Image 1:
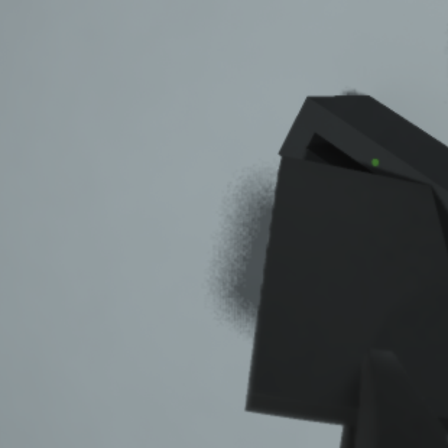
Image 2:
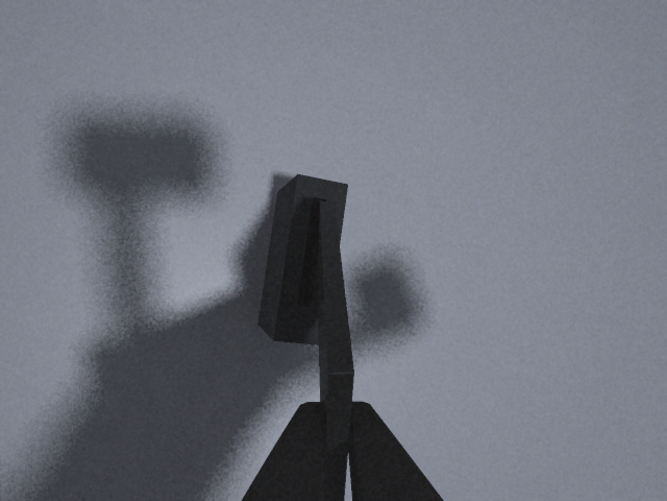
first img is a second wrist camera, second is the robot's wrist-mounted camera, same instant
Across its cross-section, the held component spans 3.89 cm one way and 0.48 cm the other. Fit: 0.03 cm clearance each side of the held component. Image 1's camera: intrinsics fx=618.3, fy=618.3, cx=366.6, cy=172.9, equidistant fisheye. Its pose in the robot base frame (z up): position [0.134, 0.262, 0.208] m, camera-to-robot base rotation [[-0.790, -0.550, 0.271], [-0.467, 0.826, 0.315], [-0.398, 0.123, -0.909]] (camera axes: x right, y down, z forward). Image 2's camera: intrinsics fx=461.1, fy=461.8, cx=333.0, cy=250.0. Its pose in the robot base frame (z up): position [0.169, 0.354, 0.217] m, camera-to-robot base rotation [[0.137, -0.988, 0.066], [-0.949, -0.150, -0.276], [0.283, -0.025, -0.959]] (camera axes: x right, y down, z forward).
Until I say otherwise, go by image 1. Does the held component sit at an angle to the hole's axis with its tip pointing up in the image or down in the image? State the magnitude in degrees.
up, 30°
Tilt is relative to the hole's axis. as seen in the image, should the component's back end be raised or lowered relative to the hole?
it should be raised.
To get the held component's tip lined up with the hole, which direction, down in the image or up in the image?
down
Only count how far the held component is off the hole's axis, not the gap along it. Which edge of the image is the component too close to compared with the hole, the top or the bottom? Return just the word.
top
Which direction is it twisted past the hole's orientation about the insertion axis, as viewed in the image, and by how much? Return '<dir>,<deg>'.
counterclockwise,12
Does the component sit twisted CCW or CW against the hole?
It sits twisted 12° CCW.
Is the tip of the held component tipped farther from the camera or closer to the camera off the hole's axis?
farther
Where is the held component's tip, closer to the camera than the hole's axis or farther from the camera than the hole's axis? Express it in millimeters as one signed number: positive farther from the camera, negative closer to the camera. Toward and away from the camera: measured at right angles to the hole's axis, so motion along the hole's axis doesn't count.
-1.9
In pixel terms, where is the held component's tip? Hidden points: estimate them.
[355, 178]
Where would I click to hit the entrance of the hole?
[366, 178]
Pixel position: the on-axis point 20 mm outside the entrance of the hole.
[333, 189]
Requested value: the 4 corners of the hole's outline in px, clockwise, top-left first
[314, 132], [430, 212], [420, 228], [306, 148]
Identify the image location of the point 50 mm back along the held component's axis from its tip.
[363, 314]
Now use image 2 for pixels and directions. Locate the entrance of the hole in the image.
[312, 252]
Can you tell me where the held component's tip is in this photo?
[325, 253]
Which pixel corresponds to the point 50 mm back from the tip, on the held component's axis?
[331, 356]
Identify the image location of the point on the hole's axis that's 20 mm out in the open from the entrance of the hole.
[327, 250]
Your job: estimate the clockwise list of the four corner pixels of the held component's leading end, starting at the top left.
[319, 200], [334, 201], [330, 300], [317, 300]
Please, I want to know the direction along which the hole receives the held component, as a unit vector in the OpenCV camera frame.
[-0.28, 0.02, 0.96]
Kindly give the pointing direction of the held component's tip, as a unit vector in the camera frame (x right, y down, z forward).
[-0.05, -0.50, 0.86]
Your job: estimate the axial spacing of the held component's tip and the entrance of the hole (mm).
10.5 mm
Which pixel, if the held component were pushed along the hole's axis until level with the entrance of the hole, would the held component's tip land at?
[317, 254]
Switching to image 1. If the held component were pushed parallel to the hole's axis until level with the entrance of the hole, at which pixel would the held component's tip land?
[371, 173]
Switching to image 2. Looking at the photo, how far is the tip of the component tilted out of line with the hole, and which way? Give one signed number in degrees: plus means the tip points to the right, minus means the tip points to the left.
11°
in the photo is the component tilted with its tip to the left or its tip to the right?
right
